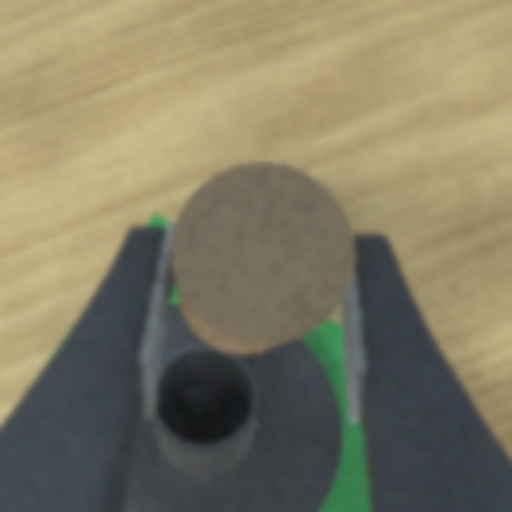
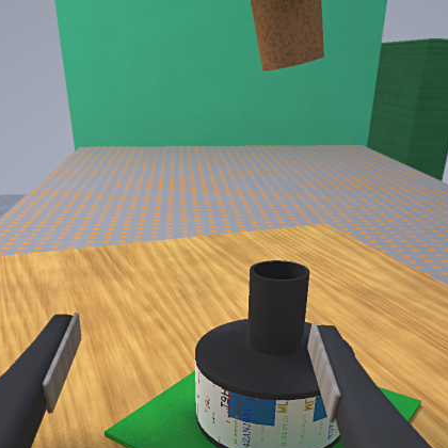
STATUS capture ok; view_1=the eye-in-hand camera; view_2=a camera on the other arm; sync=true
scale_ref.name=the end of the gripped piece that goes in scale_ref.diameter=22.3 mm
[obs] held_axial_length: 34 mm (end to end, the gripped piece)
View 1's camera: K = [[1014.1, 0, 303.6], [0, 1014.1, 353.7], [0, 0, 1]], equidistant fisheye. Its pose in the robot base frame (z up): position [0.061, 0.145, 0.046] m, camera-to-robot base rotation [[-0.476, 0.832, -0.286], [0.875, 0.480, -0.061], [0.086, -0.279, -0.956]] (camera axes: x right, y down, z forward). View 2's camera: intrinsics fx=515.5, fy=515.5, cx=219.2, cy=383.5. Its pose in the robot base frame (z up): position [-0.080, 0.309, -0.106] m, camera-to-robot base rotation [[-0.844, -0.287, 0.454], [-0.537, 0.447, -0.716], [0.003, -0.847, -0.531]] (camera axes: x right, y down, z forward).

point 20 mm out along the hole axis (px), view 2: (282, 223)
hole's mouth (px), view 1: (203, 396)
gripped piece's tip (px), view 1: (243, 288)
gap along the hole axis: 75.6 mm
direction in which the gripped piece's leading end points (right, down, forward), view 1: [-0.14, 0.07, 0.99]
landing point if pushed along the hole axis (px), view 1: (233, 399)
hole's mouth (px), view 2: (279, 270)
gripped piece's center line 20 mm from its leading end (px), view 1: (254, 268)
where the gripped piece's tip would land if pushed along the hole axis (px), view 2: (278, 275)

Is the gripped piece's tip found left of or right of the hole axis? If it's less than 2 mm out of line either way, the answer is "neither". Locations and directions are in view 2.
neither
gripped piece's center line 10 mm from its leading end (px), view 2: (289, 28)
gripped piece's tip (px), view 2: (292, 63)

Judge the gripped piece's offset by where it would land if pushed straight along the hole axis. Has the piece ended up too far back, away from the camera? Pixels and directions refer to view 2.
No

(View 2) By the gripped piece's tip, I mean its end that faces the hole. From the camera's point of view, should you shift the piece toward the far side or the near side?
The far side
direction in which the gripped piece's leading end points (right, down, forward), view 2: [0.21, 0.81, 0.55]

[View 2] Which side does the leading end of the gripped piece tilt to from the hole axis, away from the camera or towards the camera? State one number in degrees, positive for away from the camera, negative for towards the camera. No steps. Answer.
+3.8

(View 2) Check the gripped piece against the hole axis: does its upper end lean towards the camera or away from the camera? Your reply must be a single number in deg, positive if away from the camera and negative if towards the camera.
-3.8
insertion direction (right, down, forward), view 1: [-0.09, 0.28, 0.96]
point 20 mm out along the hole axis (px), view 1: (202, 374)

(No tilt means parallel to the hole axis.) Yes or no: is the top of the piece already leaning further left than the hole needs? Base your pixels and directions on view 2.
yes

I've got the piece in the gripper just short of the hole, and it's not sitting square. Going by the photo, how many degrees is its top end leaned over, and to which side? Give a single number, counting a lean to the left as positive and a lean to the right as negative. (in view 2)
11.7°
